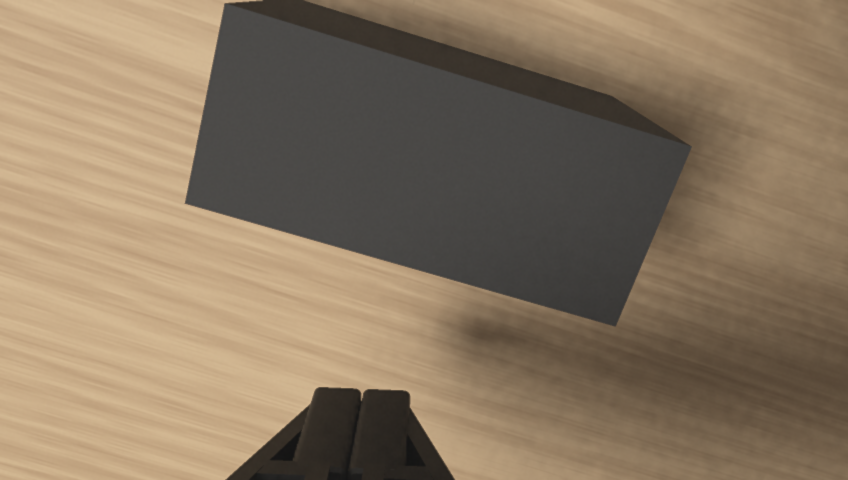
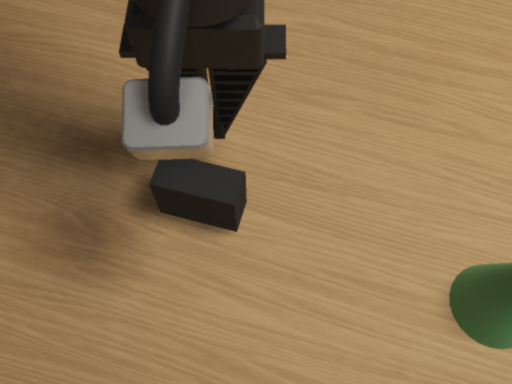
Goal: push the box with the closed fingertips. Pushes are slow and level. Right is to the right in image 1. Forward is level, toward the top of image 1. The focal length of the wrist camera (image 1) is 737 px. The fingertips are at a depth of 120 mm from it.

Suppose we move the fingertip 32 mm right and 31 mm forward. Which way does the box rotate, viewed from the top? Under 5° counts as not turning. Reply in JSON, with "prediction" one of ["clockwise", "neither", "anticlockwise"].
{"prediction": "anticlockwise"}

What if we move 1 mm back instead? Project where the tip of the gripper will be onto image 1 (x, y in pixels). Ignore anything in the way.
(362, 433)

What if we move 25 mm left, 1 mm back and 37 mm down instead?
(260, 330)
